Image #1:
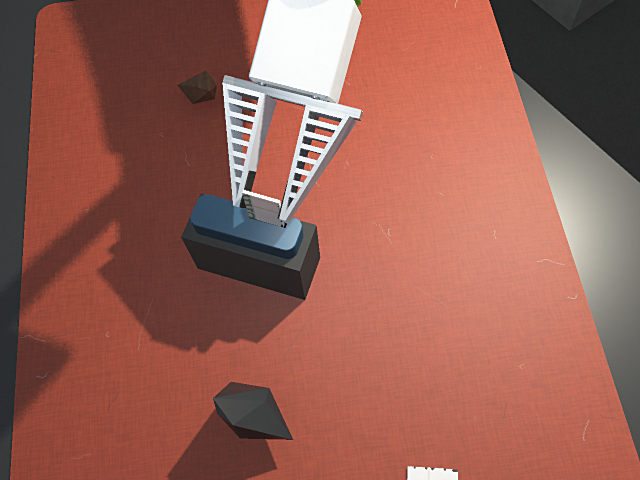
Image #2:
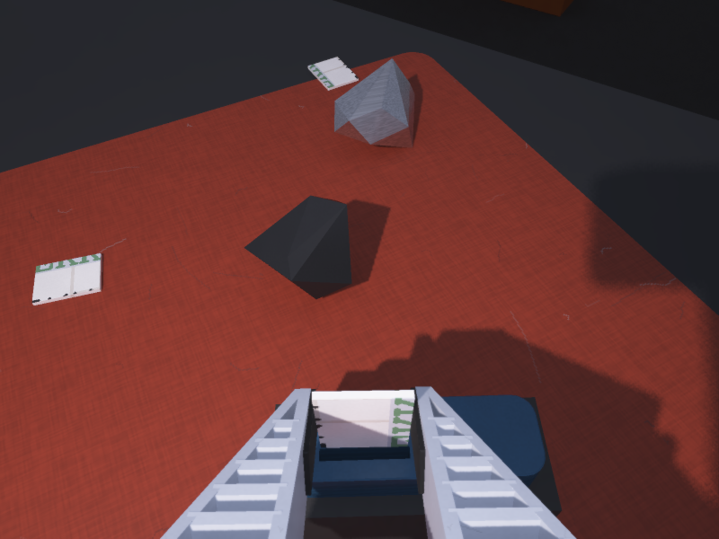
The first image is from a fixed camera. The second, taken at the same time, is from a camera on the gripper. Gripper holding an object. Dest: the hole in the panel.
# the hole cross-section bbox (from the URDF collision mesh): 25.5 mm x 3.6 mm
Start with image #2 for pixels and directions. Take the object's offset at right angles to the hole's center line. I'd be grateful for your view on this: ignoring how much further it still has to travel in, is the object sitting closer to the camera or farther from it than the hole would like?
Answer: farther
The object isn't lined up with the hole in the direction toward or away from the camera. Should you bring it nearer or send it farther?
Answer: Nearer
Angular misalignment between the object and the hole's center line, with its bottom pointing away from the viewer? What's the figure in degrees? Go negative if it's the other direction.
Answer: 1
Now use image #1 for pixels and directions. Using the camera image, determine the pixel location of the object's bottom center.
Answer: (266, 221)
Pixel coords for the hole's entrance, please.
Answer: (268, 220)
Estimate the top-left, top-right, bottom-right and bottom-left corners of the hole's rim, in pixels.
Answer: (250, 213), (287, 223), (285, 228), (248, 218)
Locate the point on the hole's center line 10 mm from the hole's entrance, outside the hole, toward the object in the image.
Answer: (266, 213)
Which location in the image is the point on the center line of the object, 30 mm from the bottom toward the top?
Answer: (261, 198)
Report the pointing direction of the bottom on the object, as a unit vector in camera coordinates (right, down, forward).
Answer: [0.03, 0.45, 0.89]
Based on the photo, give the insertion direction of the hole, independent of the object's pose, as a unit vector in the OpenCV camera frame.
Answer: [0.04, 0.43, 0.90]
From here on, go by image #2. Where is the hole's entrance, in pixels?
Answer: (364, 453)
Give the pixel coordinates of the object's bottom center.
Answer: (364, 443)
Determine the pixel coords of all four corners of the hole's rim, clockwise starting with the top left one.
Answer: (319, 448), (409, 446), (410, 458), (319, 461)
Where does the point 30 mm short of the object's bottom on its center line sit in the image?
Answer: (363, 398)
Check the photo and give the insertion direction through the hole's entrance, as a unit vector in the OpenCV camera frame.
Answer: [0.01, 0.63, 0.77]
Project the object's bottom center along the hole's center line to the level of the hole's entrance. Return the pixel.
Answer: (364, 447)
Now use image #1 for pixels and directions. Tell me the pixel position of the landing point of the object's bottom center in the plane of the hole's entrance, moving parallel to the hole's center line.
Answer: (267, 223)
